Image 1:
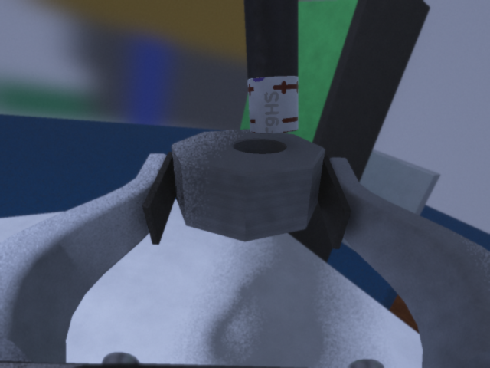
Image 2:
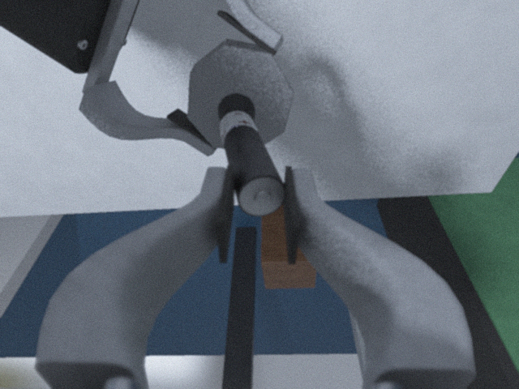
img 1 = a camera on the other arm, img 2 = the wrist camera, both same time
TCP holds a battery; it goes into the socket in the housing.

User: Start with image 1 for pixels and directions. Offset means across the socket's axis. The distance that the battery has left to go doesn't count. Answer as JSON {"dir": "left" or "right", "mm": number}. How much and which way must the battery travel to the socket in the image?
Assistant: {"dir": "left", "mm": 5.3}
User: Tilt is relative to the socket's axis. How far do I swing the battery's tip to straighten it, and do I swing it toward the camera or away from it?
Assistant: 6°, away from the camera
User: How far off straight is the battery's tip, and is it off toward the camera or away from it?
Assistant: 6°, toward the camera
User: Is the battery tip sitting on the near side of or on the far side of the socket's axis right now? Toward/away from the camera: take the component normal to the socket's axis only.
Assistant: Far side
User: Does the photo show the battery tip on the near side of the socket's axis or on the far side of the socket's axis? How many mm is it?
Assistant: Far side, 3.6 mm
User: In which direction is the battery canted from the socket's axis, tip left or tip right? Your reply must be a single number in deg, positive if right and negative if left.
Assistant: +5
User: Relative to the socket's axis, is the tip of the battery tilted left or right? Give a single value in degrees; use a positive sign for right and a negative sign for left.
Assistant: +5
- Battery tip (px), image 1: [273, 130]
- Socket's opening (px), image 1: [259, 145]
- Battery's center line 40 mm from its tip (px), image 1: [271, 13]
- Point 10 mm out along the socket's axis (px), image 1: [260, 119]
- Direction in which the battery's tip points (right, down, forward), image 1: [0.05, 0.96, 0.29]
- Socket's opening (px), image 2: [236, 112]
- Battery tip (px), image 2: [236, 127]
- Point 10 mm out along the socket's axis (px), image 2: [236, 119]
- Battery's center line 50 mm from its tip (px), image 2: [254, 175]
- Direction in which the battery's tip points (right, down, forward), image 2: [-0.20, -0.57, 0.80]
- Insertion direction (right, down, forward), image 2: [-0.07, -0.58, 0.81]
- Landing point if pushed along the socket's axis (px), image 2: [236, 123]
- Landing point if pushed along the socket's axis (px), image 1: [273, 143]
